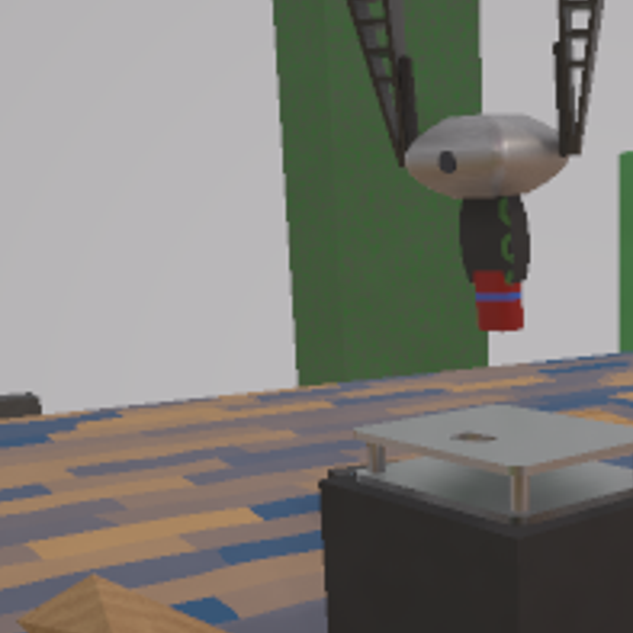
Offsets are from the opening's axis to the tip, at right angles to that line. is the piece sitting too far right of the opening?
yes
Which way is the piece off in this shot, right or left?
It's off to the right.
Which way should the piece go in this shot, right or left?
It should go left.
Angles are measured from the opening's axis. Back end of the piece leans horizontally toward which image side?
Left
